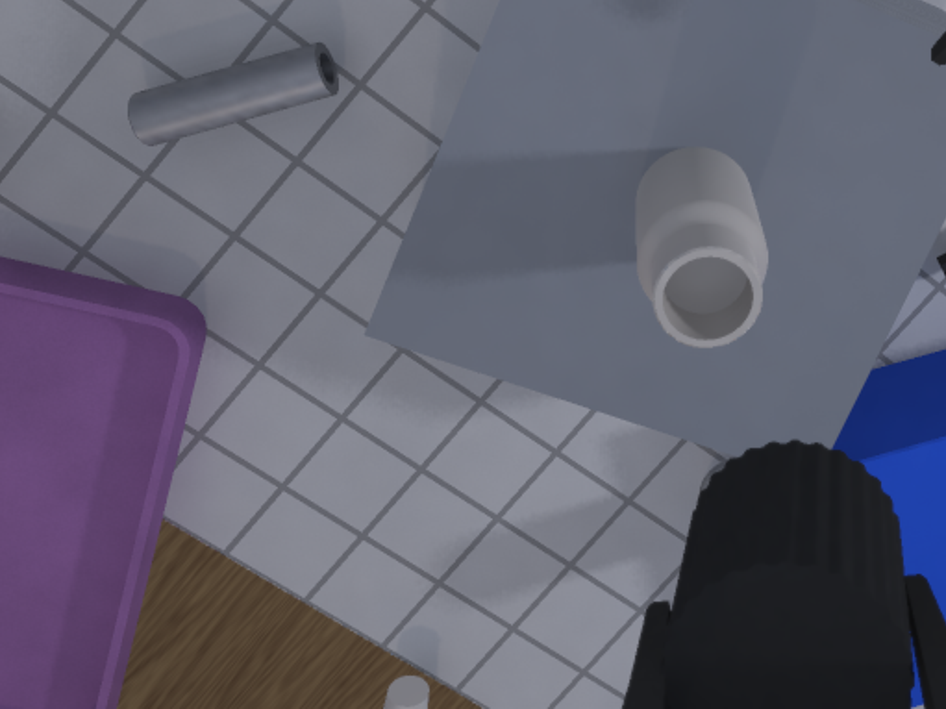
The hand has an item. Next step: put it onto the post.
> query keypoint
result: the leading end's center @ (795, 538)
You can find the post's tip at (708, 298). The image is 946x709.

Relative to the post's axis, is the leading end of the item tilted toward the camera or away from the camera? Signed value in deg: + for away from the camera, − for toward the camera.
5.9

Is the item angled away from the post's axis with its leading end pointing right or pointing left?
Right

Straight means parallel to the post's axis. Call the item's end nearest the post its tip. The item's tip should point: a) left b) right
a

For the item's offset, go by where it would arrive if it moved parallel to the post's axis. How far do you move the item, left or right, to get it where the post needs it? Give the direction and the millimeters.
6 mm left

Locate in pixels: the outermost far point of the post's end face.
(717, 347)

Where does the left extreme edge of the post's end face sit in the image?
(653, 309)

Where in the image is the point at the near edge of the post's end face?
(699, 248)

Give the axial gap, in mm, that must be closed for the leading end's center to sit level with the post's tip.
65 mm

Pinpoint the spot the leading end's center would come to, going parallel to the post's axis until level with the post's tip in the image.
(743, 295)
